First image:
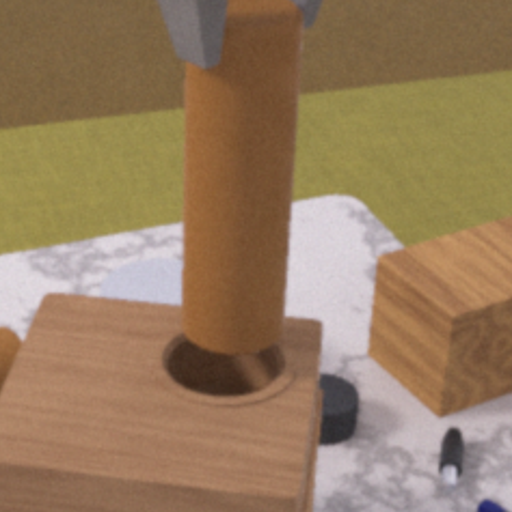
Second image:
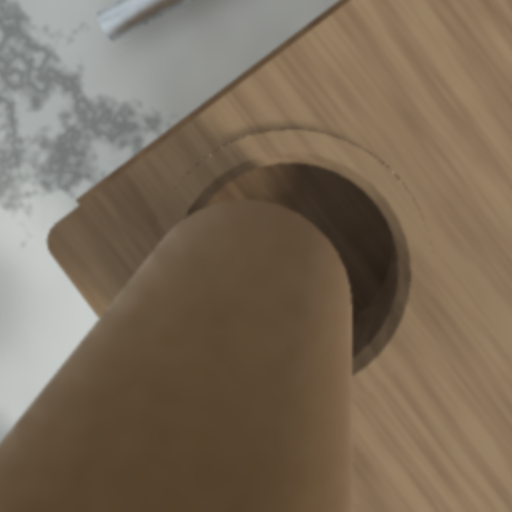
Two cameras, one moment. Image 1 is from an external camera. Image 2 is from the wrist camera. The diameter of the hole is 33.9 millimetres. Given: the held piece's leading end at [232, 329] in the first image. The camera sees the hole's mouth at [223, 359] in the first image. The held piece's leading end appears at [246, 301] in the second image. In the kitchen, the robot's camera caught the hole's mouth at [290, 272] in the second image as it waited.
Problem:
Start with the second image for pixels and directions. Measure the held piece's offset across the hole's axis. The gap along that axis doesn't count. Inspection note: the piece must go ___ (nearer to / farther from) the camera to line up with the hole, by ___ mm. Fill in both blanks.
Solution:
Nearer to, 4.1 mm

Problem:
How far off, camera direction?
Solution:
4.1 mm too far from the camera.

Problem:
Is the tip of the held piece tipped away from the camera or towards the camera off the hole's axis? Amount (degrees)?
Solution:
0°

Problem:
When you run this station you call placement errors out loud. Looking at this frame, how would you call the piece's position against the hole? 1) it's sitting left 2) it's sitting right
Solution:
1

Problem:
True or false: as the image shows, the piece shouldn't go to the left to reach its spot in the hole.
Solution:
True
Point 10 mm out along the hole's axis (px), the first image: [224, 332]
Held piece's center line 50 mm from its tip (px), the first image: [238, 186]
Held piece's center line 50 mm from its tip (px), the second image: [195, 449]
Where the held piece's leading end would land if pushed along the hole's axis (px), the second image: [251, 288]
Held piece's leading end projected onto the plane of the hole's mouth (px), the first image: [231, 348]
